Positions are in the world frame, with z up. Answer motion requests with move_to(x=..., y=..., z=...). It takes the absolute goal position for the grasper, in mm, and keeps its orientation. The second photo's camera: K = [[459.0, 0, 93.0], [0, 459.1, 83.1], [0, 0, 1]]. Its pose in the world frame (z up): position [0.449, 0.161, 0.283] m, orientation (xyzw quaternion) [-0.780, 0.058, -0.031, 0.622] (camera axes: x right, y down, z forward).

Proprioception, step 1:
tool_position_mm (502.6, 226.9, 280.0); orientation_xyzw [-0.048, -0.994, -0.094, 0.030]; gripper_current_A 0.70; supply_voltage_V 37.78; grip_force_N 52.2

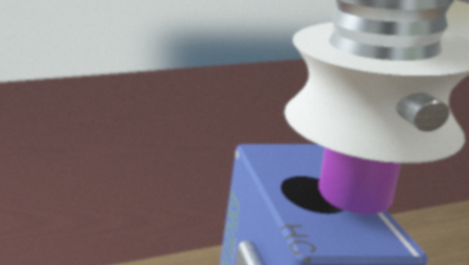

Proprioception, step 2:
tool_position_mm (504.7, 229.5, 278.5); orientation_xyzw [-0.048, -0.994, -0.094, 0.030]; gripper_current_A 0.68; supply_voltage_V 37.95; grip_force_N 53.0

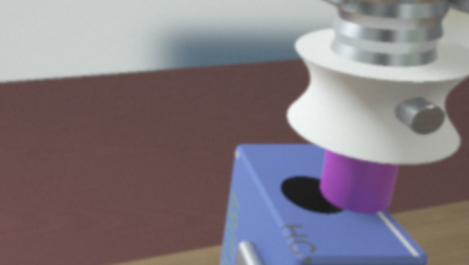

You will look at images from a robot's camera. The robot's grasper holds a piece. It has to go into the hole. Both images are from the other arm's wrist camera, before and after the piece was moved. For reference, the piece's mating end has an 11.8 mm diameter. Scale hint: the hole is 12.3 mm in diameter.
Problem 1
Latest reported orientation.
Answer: [-0.048, -0.994, -0.094, 0.030]
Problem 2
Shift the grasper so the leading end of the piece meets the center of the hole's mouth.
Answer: move_to(x=497.6, y=231.5, z=278.3)
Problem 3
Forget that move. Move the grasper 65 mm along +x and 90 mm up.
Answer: move_to(x=569.7, y=229.5, z=368.5)
